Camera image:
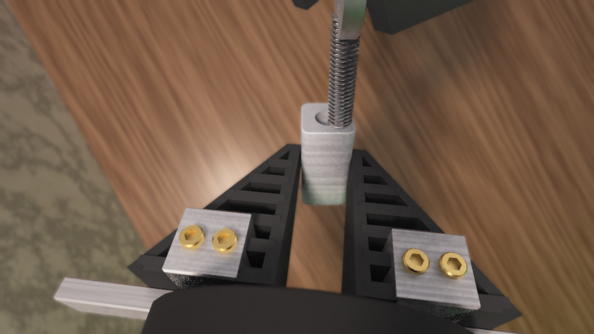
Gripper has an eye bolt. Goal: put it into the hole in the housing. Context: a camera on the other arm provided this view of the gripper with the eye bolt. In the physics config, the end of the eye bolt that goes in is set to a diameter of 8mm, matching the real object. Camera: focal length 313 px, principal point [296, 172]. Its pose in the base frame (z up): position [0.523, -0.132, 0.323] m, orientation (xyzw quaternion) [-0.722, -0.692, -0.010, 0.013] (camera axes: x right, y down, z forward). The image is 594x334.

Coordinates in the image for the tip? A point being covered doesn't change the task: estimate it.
[339, 122]
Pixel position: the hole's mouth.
[328, 117]
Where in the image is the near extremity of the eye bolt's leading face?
[339, 129]
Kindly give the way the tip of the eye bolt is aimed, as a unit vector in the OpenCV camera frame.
[0.03, 0.74, 0.67]
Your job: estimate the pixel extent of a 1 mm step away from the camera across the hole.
1.7
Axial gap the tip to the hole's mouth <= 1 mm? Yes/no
Yes
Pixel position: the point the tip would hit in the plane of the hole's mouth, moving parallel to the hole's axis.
[339, 123]
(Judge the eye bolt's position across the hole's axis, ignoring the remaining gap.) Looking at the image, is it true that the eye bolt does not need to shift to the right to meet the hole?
Yes
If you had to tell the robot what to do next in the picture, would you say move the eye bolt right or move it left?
I'd say move it left.
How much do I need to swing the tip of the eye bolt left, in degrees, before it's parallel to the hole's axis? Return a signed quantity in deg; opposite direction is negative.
2
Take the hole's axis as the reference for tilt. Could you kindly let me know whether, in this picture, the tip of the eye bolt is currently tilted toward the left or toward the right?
The tip is tilted toward the right.
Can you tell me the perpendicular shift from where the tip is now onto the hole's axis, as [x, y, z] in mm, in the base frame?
[-2.3, -3.2, -2.4]
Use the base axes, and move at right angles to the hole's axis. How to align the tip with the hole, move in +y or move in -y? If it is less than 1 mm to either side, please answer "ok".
-y
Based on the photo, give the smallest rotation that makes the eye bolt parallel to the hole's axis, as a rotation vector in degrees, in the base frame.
[-1, 2, -1]
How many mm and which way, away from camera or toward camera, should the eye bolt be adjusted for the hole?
3 mm away from the camera.
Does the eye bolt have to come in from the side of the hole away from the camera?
No
